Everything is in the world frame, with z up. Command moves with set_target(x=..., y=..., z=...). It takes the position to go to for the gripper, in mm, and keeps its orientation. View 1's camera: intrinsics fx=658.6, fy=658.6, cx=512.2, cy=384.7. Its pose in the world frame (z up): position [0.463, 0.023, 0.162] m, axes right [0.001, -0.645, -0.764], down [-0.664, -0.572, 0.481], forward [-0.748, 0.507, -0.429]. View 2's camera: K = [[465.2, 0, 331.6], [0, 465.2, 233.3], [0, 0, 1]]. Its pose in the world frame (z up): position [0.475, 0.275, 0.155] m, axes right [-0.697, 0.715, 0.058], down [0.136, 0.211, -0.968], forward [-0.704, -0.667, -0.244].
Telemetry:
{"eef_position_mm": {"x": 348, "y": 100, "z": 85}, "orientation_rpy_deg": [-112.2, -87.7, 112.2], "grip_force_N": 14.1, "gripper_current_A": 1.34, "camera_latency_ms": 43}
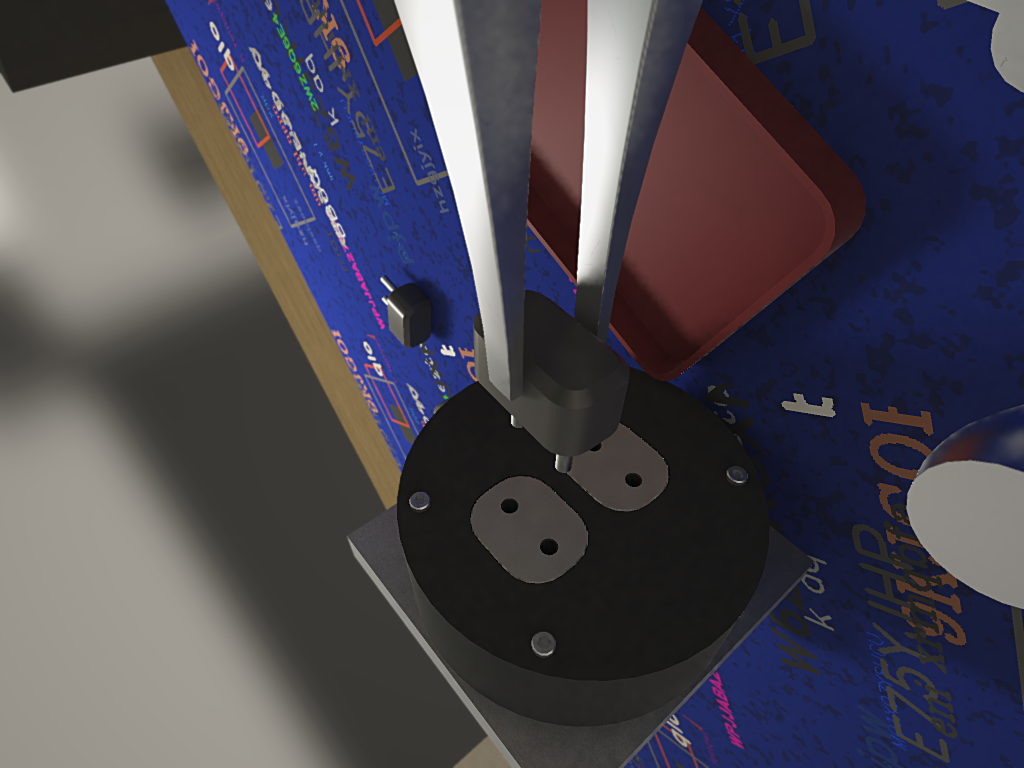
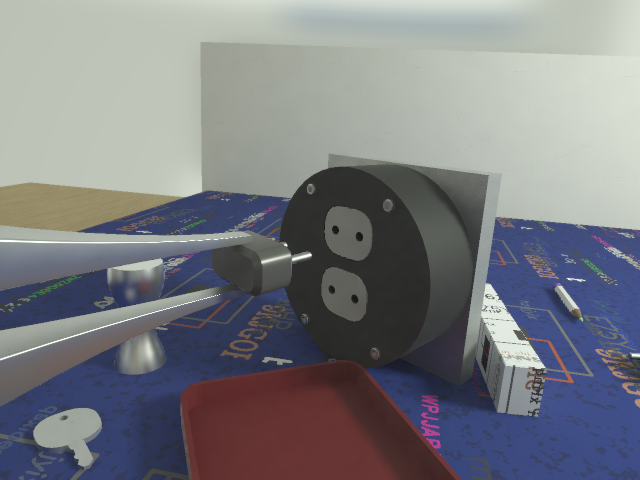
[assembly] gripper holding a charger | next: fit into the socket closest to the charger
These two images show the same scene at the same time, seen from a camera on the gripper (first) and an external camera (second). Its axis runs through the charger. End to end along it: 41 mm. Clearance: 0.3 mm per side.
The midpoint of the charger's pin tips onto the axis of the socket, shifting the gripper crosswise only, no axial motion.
set_target(x=348, y=99, z=89)
